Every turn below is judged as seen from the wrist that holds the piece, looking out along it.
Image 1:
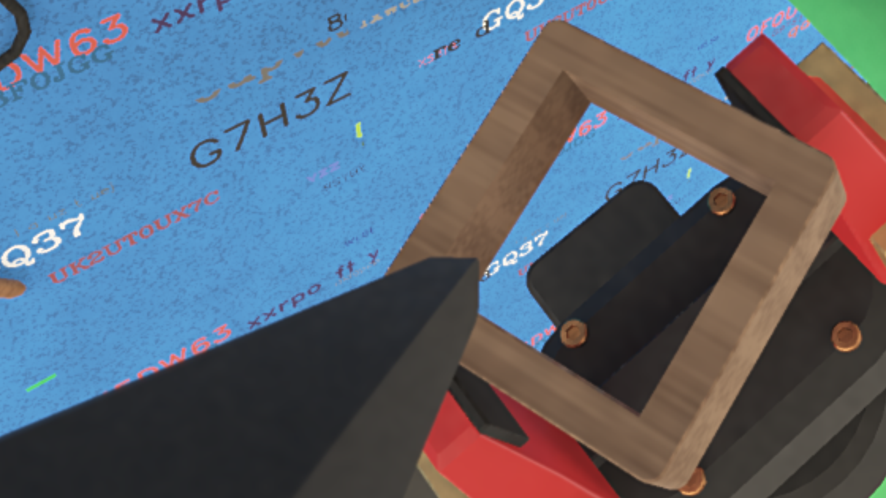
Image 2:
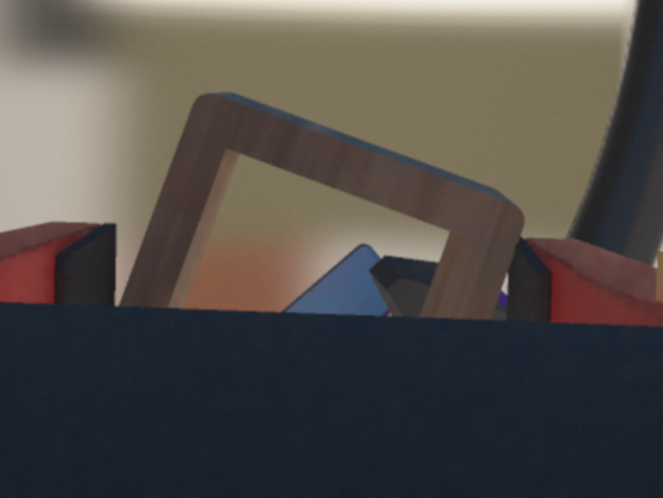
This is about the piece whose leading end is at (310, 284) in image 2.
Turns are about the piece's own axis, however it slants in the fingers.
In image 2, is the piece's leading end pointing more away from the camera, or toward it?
away
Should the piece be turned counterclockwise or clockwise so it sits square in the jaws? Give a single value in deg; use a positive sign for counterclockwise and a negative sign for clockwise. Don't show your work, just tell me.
+18
